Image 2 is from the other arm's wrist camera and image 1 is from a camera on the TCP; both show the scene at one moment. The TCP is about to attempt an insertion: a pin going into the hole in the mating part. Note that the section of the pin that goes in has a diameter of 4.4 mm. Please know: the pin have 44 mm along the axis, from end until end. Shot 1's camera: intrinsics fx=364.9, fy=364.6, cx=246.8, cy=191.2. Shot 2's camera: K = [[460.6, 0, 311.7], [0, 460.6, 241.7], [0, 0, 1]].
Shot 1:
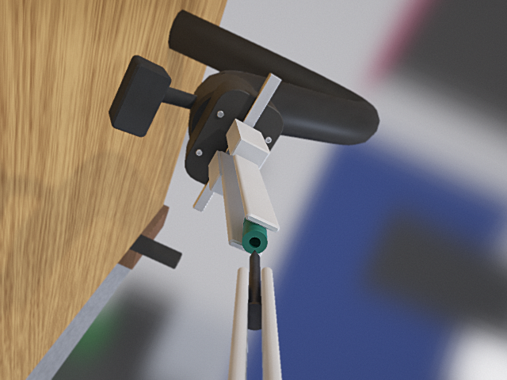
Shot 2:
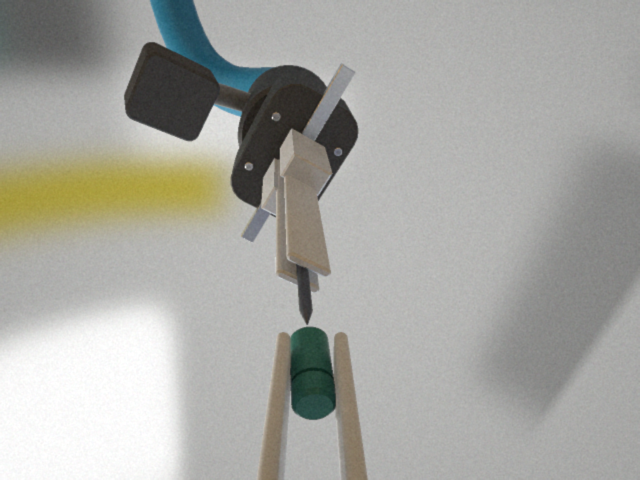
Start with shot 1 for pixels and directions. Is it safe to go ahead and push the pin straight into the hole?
Yes. It's lined up and straight, so slide it straight in.
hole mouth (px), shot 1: (254, 242)
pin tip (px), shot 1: (254, 250)
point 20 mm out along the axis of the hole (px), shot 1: (254, 265)
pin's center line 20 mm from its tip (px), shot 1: (254, 275)
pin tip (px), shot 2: (307, 324)
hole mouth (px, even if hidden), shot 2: (308, 341)
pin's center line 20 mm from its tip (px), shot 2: (303, 286)
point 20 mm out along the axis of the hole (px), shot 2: (305, 300)
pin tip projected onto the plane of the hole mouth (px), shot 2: (308, 341)
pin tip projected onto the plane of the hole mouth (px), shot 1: (254, 242)

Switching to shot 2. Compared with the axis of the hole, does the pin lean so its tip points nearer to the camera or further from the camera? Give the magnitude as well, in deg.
0 degrees
